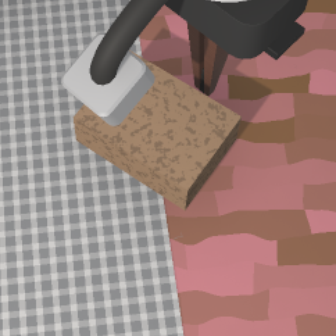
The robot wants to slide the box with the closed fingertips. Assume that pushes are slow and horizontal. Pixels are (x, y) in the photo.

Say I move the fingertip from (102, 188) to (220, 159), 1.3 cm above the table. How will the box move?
It slides, and turns counterclockwise by about 35° (seen from above).
